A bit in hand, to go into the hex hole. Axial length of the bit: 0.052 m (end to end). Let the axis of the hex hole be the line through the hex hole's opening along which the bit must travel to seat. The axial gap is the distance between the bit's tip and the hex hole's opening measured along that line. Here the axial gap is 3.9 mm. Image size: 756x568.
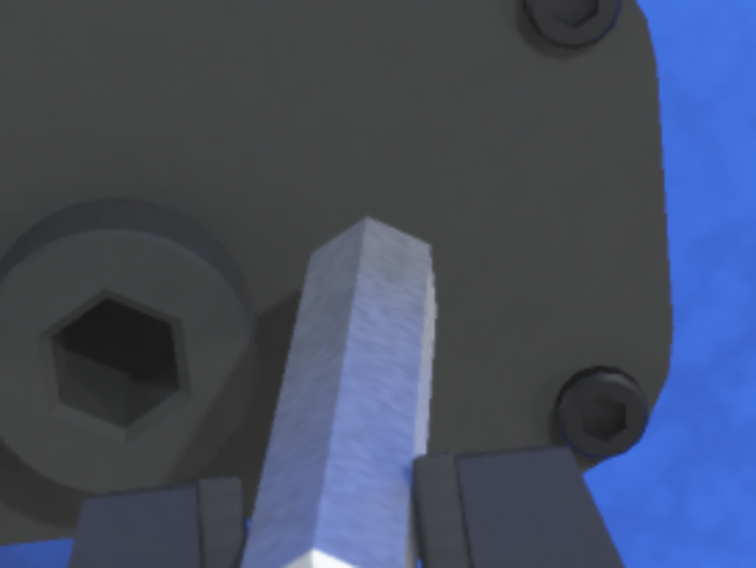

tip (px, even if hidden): (374, 279)
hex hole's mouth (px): (115, 367)
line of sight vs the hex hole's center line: 19.7°
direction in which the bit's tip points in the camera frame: [0.07, -0.32, 0.95]
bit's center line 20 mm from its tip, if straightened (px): (394, 386)
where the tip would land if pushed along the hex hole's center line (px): (370, 261)
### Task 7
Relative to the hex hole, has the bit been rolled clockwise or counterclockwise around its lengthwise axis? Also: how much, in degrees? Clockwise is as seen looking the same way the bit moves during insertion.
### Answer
0.0°
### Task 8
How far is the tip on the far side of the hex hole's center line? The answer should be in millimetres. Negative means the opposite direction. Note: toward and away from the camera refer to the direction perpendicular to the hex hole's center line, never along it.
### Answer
-6.8
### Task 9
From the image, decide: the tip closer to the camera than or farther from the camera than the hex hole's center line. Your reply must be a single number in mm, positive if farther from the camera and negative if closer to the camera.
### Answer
-6.8
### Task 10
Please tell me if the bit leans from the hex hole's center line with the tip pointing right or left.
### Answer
right
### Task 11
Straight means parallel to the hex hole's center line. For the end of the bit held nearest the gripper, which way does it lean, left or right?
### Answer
left
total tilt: 5.9°
